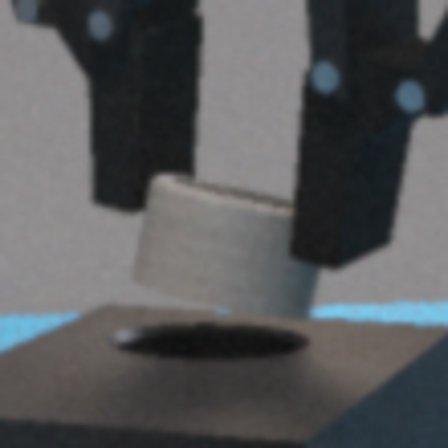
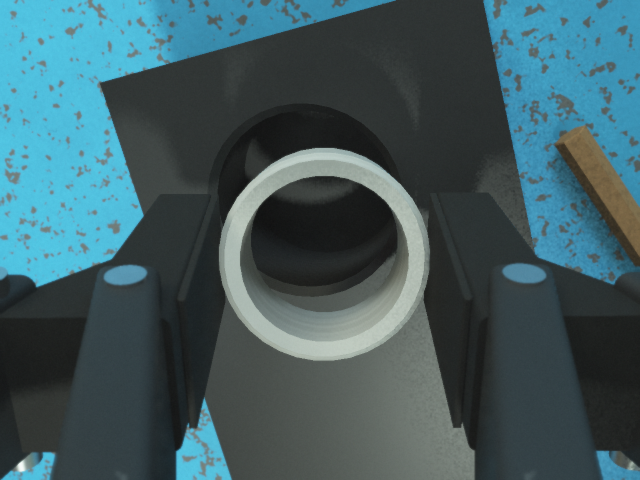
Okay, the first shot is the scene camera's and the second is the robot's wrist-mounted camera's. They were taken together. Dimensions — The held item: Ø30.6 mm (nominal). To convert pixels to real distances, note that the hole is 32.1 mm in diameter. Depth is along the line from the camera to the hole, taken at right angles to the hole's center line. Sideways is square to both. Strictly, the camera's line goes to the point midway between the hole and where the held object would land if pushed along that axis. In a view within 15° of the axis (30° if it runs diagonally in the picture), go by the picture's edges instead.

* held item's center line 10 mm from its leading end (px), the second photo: [324, 251]
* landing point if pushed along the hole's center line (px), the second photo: [331, 226]
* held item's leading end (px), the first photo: [220, 297]
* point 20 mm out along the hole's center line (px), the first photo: [209, 223]

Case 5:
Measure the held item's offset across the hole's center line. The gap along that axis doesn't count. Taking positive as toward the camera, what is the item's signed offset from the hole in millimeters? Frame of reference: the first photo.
+5.9 mm

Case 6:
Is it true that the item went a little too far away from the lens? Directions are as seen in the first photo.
No
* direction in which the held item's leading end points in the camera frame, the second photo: [0.01, -0.15, 0.99]
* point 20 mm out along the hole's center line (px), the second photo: [280, 237]
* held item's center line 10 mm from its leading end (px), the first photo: [233, 238]

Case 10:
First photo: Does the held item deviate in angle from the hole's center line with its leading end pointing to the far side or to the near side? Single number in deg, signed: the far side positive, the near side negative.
-2
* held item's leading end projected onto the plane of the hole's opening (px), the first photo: [220, 347]
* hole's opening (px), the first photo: [208, 340]
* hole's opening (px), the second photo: [304, 203]
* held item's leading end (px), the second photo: [324, 240]

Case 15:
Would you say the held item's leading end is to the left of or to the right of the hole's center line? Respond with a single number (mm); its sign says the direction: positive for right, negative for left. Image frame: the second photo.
6.2

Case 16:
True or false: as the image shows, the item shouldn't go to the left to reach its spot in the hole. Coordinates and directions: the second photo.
False

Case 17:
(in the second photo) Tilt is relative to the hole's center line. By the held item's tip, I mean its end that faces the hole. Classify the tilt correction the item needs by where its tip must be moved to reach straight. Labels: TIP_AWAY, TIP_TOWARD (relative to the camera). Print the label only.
TIP_TOWARD

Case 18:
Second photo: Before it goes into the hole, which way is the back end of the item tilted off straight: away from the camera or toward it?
The back end is tilted 12° toward the camera.
